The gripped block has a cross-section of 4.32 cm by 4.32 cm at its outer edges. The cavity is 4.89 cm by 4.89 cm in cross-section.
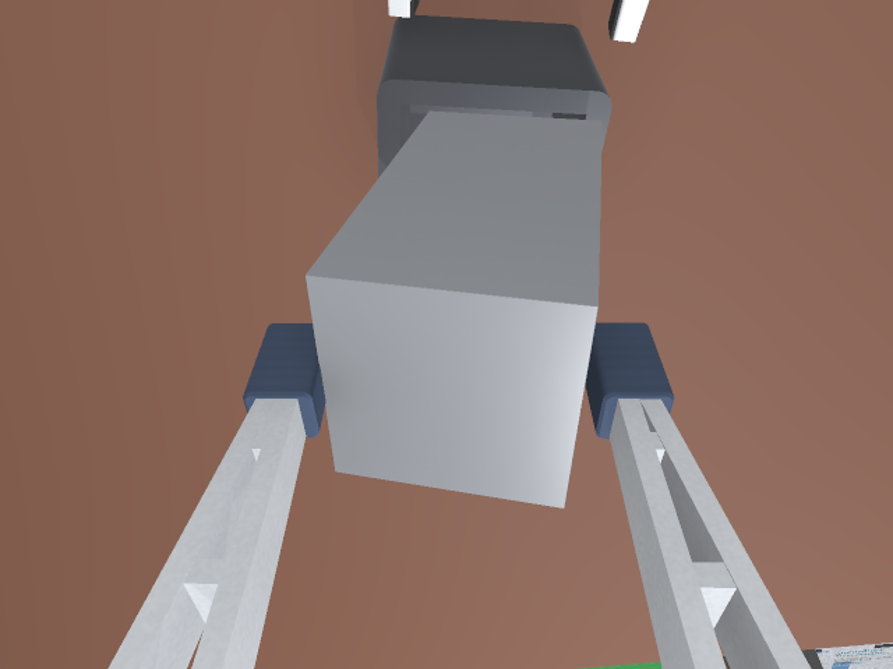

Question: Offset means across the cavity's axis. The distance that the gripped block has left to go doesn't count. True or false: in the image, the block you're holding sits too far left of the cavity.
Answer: False
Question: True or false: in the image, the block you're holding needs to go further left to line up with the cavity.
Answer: True
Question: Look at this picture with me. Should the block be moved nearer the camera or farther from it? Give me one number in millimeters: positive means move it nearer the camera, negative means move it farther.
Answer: -4.2 mm
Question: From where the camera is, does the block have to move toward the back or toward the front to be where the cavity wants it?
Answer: back
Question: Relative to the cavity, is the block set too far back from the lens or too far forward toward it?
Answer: Too far forward toward the lens, 4.2 mm.
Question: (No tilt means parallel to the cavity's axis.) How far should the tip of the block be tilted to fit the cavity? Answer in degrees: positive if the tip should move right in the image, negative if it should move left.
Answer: -10°
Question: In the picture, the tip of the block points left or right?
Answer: right
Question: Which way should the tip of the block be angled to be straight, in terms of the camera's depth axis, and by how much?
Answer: Toward the camera, 8°
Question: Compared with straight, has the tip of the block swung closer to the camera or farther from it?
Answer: farther
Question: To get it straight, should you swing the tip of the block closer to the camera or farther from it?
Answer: closer
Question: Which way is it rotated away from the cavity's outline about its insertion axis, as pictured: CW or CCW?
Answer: CCW
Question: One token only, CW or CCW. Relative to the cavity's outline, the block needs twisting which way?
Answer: CW
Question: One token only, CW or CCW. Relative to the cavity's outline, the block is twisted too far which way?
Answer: CCW
